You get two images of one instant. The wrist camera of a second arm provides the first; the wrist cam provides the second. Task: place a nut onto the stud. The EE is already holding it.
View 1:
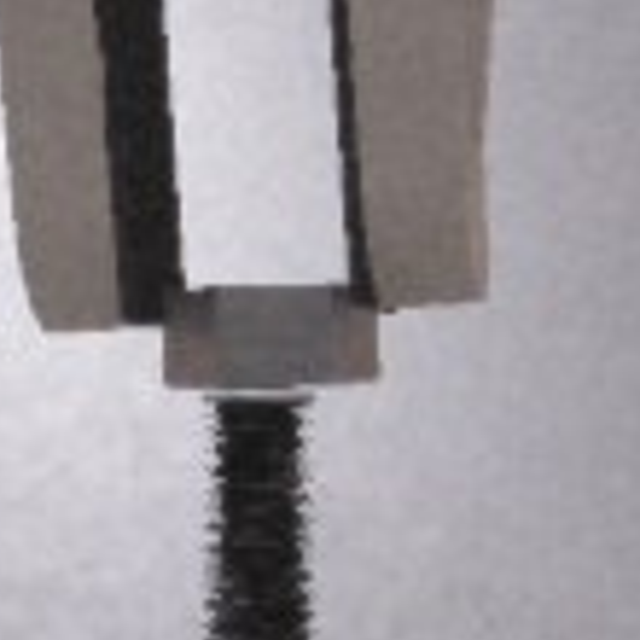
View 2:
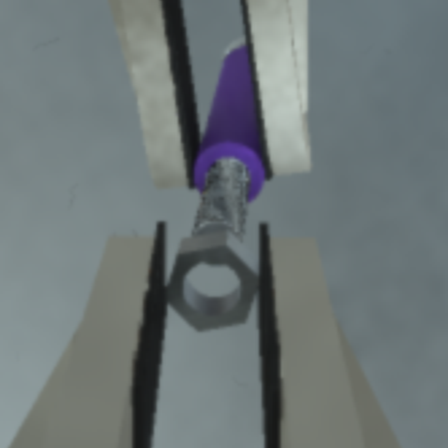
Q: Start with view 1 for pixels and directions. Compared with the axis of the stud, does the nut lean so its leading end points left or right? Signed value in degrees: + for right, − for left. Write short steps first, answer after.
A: Leading end at (272, 386)
10 mm back along its center line: (266, 188)
If it were straight, that would be at (271, 189)
The difference has a component of 4.4 px left
At about 19.7 px/mm, that's 4.4 / 19.7 = 0.2 mm
Its back end leans asin(0.2 / 10) = 1° that way, so its leading end points right
=> +1
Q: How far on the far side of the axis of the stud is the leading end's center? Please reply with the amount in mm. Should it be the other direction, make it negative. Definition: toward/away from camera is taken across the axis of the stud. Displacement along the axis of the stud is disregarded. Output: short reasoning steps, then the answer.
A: View 1: leading end at (272, 386), stud at (258, 393)
View 2: leading end at (214, 271), stud at (216, 244)
Let g be the gap along the axis, d the offset away from view 1's camera, and s the offset to the right in view 1
s ≈ 0.7 mm
In view 1 it looks 0.4 mm out along the axis: 1.0 g - 0.01 d = 0.4
In view 2 it looks 3.1 mm out along the axis: 0.41 g + 0.86 d + 0.31 s = 3.1
Solving: g = 0.4 mm, d = 3.1 mm
=> +3.1
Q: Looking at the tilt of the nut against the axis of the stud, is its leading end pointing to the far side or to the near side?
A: far side
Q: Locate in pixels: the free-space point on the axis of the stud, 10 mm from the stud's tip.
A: (257, 191)
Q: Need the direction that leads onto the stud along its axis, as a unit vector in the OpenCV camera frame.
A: [0.00, 1.00, 0.06]
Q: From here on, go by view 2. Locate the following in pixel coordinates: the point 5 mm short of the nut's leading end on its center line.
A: (212, 288)
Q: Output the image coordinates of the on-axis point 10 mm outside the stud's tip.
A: (209, 282)
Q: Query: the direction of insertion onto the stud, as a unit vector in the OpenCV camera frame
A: [0.03, -0.32, 0.95]
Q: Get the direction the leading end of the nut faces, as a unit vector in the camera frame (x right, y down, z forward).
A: [0.02, -0.27, 0.96]
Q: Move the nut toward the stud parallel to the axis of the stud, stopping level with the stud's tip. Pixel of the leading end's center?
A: (215, 269)
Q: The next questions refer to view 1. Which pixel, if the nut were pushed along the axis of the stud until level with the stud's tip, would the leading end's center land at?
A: (272, 394)
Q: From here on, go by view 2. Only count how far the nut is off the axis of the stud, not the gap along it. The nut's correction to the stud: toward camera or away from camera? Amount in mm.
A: Toward camera, 3.2 mm.
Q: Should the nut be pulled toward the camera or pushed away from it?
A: pulled
